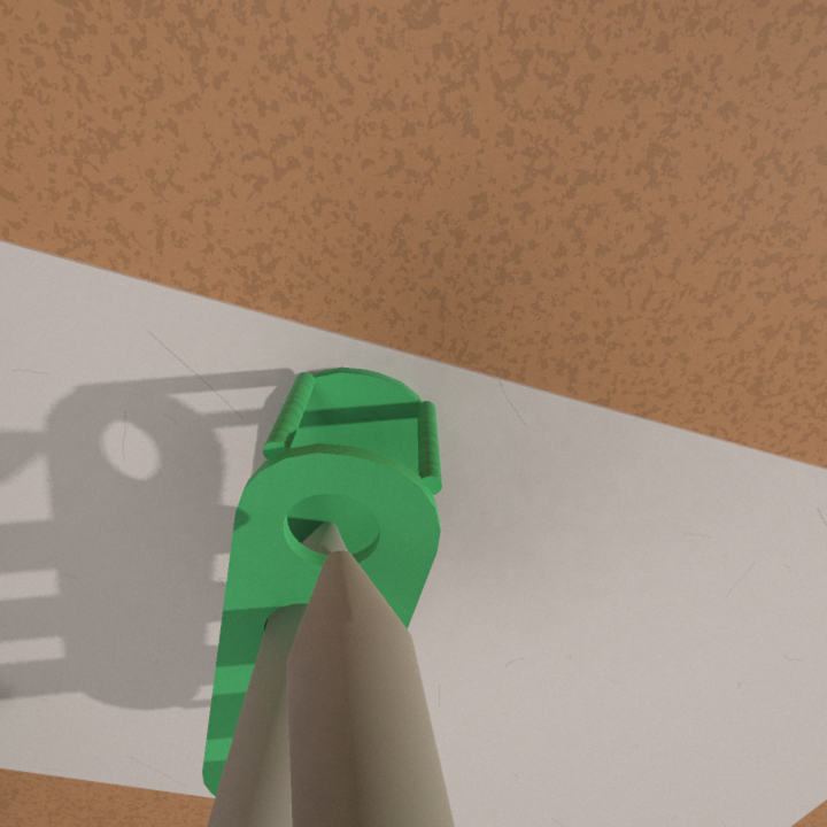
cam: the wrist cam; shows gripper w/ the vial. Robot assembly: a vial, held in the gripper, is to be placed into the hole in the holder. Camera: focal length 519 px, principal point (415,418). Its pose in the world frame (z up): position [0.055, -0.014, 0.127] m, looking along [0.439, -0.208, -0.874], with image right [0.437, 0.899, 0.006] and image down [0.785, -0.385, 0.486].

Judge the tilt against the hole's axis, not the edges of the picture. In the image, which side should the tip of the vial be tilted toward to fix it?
Right

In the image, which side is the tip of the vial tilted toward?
Left

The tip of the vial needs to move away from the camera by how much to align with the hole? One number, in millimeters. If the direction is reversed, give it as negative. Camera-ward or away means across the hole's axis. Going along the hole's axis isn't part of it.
7

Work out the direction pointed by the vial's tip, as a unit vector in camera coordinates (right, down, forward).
[-0.22, -0.64, 0.73]

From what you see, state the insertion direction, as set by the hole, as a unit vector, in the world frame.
[0.00, 0.00, -1.00]

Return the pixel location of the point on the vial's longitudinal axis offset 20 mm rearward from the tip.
(353,668)

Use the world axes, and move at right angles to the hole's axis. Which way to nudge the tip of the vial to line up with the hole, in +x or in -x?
+x

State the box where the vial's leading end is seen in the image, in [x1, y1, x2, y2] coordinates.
[325, 550, 352, 566]

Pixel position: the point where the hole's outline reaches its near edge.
(338,494)

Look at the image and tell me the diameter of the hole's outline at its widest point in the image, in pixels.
97 px

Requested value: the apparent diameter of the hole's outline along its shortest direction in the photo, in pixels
73 px

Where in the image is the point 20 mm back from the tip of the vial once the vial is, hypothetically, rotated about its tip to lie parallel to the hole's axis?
(322,656)

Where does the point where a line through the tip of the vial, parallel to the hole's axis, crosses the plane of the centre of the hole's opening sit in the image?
(347,507)

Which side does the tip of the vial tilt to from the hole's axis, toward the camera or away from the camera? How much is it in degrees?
toward, 9.4 degrees

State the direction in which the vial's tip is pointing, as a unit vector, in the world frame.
[-0.28, -0.10, -0.95]

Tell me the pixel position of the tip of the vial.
(338,558)

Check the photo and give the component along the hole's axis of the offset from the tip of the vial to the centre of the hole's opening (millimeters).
15 mm

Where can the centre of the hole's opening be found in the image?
(331,532)

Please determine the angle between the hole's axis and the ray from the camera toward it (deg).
42.2 degrees
